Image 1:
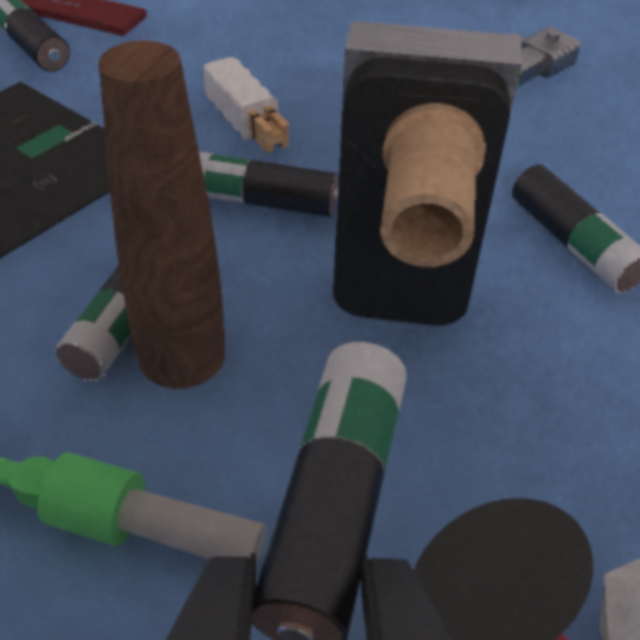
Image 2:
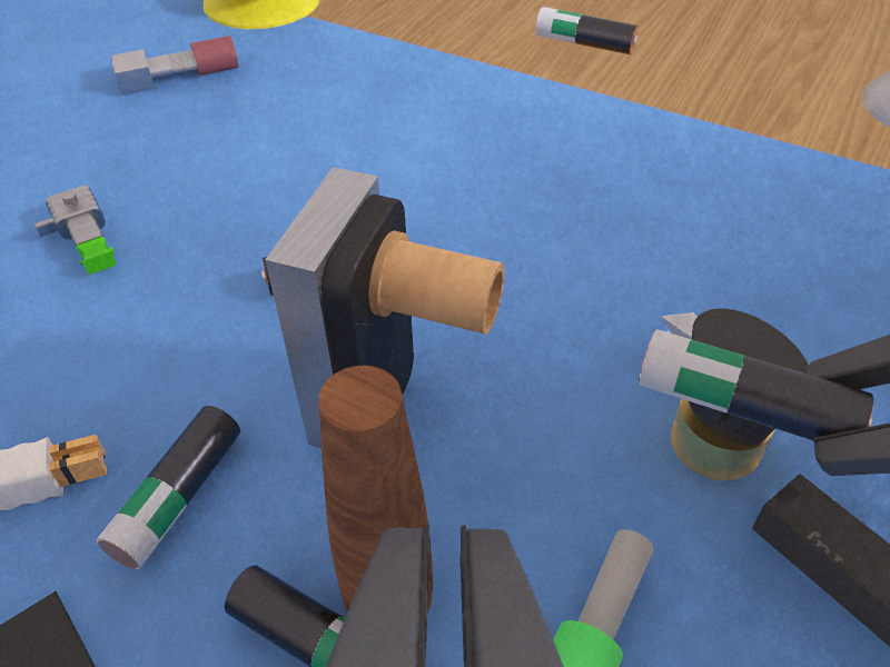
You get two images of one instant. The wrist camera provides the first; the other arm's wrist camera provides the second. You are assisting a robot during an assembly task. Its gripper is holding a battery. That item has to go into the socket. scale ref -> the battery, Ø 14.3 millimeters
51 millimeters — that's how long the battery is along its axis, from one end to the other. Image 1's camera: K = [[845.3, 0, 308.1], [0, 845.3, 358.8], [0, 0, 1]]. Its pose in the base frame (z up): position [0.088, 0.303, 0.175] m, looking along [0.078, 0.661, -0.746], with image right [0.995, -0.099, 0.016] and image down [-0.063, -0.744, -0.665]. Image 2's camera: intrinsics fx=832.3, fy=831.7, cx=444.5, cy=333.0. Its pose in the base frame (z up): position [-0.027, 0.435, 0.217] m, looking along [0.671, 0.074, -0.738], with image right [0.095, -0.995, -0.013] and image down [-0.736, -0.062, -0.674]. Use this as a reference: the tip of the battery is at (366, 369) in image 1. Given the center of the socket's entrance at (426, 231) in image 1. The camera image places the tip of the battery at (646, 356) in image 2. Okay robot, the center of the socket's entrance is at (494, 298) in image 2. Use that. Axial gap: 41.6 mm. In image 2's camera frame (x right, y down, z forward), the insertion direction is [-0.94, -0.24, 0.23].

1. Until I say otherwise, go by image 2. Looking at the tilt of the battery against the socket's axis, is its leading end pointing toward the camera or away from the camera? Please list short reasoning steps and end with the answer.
If it were straight, the battery would be seen about 90° from end-on
It's seen about 86° from end-on
Its rear end leans 90 - 86 = 4° toward the camera, so its leading end points away from the camera
Answer: Away
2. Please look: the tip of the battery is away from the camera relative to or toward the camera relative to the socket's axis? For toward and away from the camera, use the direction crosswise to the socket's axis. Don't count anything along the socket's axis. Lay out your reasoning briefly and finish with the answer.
Image 2: leading end at (646, 356), socket at (494, 298)
Image 1: leading end at (366, 369), socket at (426, 231)
Let g be the gap along the axis, d the offset away from image 2's camera, and s the offset downward in image 2
s ≈ 5.3 mm
In image 2 it looks 39.6 mm out along the axis: 0.98 g + 0.19 d = 39.6
In image 1 it looks -8.6 mm across the axis (right is positive): 0.64 d - 0.77 s = -8.6
Solving: g = 41.8 mm, d = -7.1 mm
Answer: Toward
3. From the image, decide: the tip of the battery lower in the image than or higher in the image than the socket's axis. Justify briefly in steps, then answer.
Leading end at (646, 356), socket at (494, 298)
Gap along the axis ≈ 41.6 mm
Pushed straight in, it lands at (484, 317)
Its miss has a component of 20.2 px down in the image
Scale that way ≈ 3.84 px/mm
Offset = 20.2 / 3.84 = 5.3 mm
Answer: Lower
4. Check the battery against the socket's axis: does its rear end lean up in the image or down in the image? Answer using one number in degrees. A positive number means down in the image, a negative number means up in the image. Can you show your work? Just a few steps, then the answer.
Leading end at (646, 356)
50 mm back along its center line: (863, 423)
If it were straight, that would be at (863, 409)
The difference has a component of 13.3 px down in the image
At about 4.38 px/mm, that's 13.3 / 4.38 = 3.0 mm
Its rear end leans asin(3.0 / 50) = 3° that way, so its leading end points up in the image
Answer: 3
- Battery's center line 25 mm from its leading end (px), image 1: (336, 482)
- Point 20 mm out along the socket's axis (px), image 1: (421, 297)
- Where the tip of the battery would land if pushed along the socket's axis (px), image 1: (386, 221)
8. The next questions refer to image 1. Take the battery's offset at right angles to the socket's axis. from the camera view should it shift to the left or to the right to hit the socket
to the right
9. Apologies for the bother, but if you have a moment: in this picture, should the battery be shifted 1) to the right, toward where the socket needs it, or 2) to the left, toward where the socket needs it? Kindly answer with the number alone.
1
